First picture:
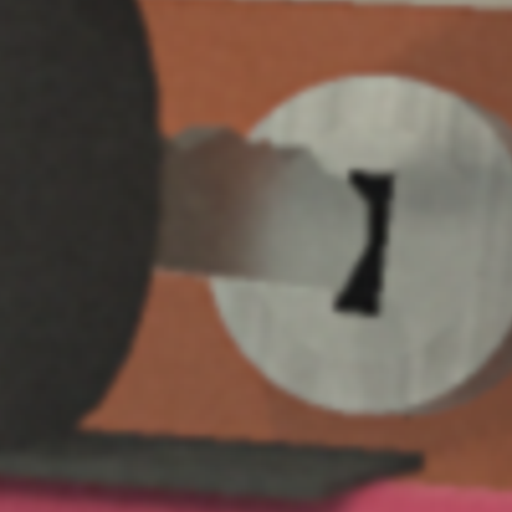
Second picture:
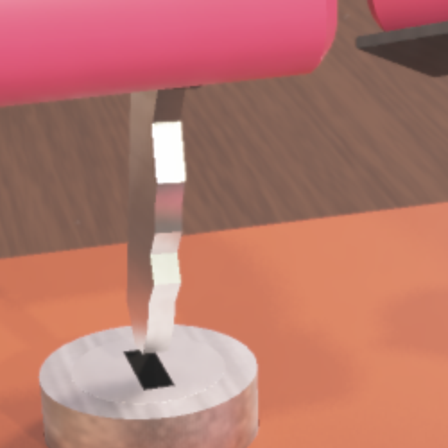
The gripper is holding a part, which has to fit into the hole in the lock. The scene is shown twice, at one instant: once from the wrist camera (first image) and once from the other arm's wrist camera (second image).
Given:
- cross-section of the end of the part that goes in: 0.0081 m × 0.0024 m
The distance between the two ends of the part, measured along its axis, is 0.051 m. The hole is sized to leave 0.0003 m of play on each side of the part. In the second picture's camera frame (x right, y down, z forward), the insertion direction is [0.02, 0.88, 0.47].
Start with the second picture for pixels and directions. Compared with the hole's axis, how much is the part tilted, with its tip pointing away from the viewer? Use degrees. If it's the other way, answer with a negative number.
-2.1

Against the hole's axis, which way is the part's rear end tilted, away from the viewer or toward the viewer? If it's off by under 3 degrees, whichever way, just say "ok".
ok

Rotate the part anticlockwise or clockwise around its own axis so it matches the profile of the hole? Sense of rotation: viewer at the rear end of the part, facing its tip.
Clockwise

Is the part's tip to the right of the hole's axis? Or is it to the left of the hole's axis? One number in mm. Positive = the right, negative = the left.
0

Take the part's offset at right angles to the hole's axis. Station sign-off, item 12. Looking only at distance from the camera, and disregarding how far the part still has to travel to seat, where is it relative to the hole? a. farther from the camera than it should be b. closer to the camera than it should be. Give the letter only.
b

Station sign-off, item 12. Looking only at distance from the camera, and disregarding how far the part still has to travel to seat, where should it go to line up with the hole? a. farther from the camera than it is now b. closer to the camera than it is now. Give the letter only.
a

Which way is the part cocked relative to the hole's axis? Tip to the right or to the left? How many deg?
Left, 4.6 degrees
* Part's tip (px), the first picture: (346, 224)
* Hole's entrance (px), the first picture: (364, 243)
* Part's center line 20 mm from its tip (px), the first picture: (173, 195)
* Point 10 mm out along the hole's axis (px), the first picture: (299, 228)
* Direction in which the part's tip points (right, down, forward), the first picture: [0.63, 0.10, 0.77]
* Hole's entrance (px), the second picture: (148, 368)
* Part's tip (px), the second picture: (151, 347)
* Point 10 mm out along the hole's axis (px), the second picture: (142, 267)
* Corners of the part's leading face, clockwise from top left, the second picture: (134, 343), (160, 341), (168, 351), (142, 353)
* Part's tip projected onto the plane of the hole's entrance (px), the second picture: (153, 372)
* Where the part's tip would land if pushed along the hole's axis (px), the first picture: (362, 228)

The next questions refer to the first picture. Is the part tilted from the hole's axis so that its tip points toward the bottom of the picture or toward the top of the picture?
Up

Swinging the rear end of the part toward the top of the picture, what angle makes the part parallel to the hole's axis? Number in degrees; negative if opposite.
+1.8
